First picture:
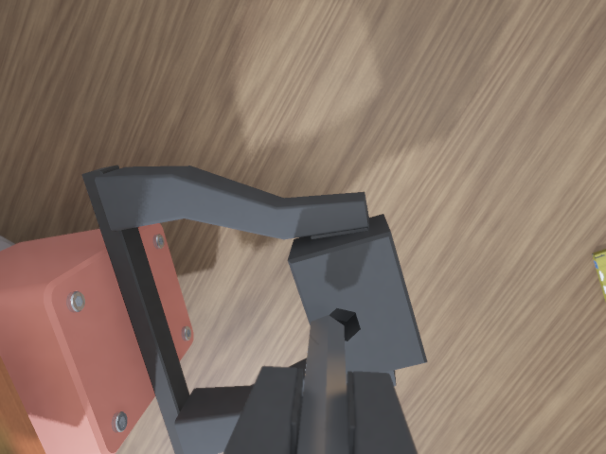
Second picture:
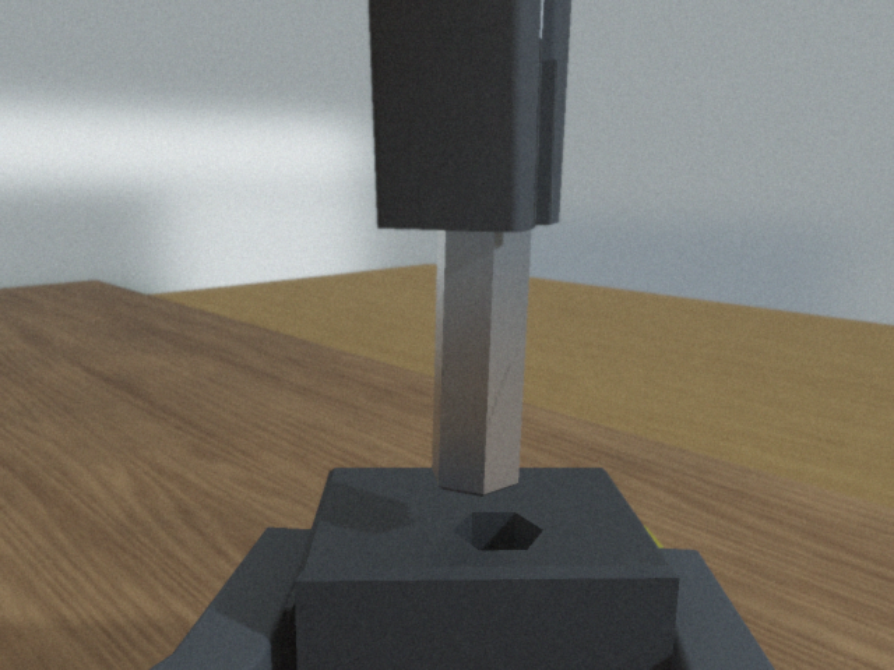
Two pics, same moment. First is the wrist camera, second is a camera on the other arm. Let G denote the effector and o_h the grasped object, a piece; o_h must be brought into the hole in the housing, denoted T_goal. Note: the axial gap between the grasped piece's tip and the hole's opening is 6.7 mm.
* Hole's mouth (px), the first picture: (342,324)
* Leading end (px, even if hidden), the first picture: (326,330)
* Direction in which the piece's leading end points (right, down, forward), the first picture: [0.06, -0.28, 0.96]
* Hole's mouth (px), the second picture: (498,530)
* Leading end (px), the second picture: (473,480)
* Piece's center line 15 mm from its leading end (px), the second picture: (479,325)
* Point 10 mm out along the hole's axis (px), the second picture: (501,436)
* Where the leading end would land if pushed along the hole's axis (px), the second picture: (472,545)
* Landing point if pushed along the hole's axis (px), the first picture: (326,317)
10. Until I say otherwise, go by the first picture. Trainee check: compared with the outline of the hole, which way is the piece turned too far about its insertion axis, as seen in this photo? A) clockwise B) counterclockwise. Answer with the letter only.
A
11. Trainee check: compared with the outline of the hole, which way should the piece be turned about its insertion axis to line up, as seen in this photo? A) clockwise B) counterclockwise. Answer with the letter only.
B
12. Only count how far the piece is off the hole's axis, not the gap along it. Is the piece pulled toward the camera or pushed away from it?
pulled
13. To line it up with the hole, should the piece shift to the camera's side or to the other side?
the other side
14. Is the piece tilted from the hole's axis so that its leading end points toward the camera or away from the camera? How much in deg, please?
1° toward
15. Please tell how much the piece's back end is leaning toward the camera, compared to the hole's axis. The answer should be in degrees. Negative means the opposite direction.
-1
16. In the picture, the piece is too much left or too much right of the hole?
Too much left
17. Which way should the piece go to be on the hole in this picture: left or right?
right
